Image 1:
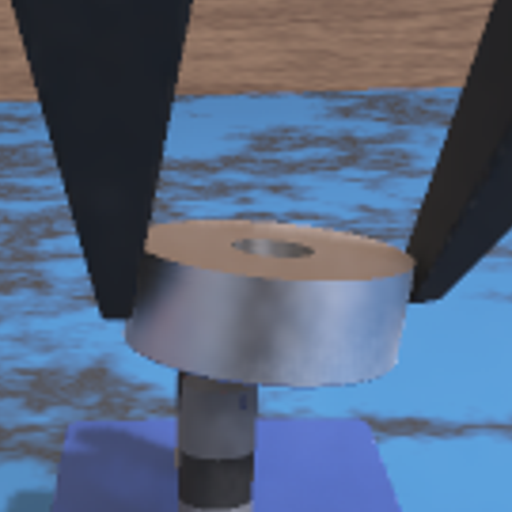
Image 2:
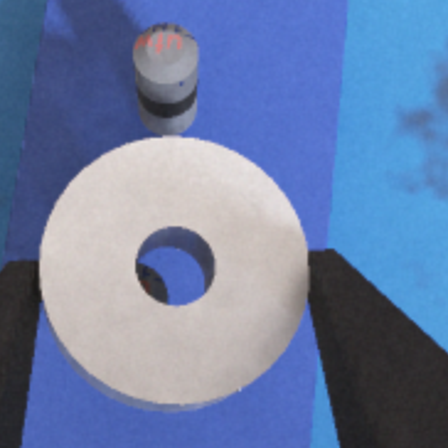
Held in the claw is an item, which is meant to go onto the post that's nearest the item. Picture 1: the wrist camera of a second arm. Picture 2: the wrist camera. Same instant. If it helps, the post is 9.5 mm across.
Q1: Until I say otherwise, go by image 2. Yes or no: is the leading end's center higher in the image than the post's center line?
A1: yes
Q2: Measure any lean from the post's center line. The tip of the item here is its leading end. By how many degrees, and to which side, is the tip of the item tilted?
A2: 5° to the left
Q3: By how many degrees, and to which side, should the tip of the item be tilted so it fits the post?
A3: 5° to the right
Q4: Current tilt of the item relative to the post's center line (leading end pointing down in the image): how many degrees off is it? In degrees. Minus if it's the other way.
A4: 0
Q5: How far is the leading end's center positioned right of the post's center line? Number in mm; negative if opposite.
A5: 5
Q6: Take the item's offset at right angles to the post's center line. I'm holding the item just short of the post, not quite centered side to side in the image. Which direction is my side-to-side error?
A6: Rightward.
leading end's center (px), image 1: (257, 347)
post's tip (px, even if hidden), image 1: (220, 365)
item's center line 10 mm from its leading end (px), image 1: (270, 264)
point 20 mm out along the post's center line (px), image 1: (227, 194)
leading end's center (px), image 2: (167, 283)
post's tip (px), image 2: (132, 294)
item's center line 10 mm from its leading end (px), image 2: (174, 268)
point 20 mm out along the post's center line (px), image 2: (125, 264)
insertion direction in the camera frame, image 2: [0.03, 0.30, 0.95]
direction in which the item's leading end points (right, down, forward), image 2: [-0.07, 0.30, 0.95]
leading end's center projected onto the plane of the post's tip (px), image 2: (167, 286)
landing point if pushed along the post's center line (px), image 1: (257, 360)
